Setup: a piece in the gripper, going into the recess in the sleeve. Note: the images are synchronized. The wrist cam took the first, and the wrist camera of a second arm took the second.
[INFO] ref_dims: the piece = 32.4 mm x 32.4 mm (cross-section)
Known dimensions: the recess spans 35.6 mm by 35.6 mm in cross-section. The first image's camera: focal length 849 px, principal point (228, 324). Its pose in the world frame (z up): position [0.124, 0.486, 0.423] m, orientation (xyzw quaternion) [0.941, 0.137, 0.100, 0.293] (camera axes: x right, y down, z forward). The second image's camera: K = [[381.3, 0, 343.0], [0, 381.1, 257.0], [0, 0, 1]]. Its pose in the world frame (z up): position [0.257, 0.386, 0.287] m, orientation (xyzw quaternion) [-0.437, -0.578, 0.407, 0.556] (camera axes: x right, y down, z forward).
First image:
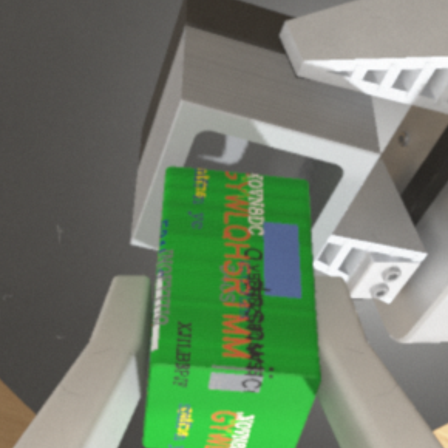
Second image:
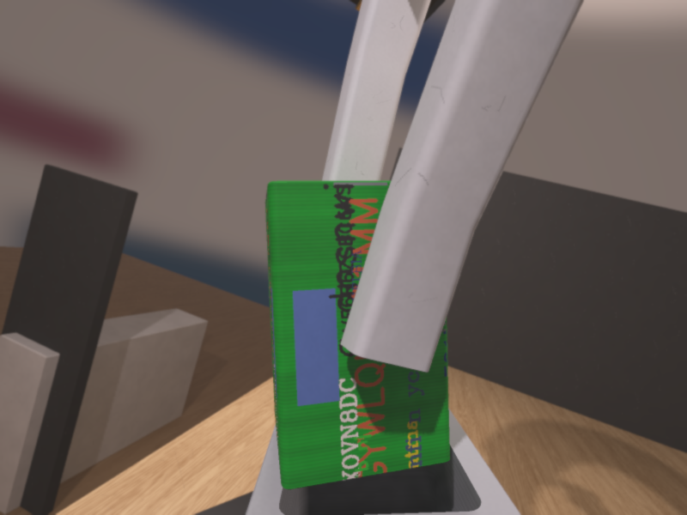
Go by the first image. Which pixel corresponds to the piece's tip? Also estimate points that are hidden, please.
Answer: (229, 221)
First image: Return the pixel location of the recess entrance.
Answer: (248, 202)
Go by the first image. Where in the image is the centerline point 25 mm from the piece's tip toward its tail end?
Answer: (228, 304)
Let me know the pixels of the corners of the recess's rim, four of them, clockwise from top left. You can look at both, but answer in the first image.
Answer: (198, 127), (348, 167), (290, 266), (156, 235)
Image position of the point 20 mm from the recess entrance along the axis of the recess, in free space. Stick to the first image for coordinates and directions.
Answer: (249, 265)
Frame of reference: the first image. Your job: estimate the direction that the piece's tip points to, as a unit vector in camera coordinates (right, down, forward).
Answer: [0.01, -0.80, 0.60]
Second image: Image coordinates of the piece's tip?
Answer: (350, 433)
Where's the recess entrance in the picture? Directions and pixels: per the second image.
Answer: (372, 455)
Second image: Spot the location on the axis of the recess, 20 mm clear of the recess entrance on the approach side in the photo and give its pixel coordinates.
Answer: (370, 363)
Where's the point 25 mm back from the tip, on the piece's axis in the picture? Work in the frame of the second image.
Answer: (346, 322)
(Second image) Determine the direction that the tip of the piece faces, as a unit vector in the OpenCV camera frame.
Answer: [0.04, 1.00, 0.04]
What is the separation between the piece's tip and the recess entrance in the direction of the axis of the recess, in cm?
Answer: 0.32
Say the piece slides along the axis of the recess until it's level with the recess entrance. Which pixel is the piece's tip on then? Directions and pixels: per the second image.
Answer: (351, 447)
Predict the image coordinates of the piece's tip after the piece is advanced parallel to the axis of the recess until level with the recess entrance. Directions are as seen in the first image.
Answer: (229, 212)
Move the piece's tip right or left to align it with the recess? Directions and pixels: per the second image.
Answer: Right
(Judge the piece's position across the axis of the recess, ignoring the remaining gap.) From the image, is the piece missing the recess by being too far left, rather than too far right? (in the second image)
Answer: Yes
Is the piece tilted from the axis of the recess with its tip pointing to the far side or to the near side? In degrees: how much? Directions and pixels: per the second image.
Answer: 0.0°
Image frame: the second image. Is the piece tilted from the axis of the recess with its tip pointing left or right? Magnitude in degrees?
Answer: 1.1° right
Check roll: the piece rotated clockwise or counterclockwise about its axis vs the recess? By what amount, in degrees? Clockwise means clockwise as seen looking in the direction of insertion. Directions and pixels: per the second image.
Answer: 11.3° counterclockwise
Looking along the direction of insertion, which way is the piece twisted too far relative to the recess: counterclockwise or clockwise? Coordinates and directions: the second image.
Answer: counterclockwise
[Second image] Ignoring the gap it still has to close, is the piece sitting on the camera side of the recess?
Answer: No
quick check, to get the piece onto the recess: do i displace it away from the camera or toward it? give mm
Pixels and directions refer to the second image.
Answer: toward the camera, 3.0 mm
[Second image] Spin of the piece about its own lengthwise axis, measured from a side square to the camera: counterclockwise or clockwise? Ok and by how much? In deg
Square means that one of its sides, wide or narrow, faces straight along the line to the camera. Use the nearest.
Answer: 12.5° counterclockwise
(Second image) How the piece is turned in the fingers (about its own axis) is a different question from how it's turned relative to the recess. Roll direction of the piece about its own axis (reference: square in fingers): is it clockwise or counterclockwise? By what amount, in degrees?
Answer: 7.2° clockwise
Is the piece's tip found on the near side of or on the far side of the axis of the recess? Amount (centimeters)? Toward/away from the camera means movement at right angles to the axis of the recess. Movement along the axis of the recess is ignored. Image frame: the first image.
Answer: 0.31 cm to the far side
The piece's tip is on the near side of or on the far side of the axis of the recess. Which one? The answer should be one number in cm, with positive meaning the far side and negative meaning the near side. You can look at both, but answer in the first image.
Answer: 0.31
